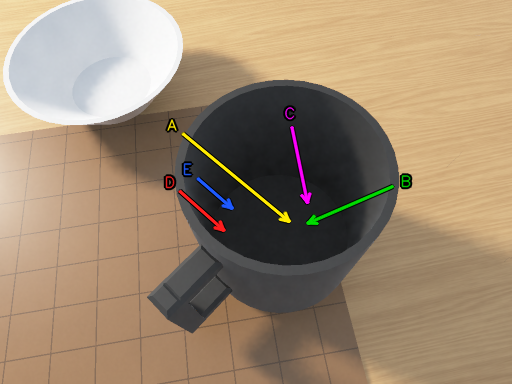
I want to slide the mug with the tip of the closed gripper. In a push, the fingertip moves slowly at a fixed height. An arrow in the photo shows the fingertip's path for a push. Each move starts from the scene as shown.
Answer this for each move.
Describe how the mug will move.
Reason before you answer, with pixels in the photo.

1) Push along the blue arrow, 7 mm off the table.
Center of mass: [273, 221]
Path: [198, 178] to [231, 207]
Looking along the push, its line passes 1 mm right of the center of mass.
That leaves almost no lever to turn it.
Answer: It slides along with almost no turn.

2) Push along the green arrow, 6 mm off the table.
Center of mass: [273, 221]
Path: [392, 186] to [308, 222]
Looking along the push, its line passes 1 mm right of the center of mass.
That leaves almost no lever to turn it.
Answer: It slides along with almost no turn.
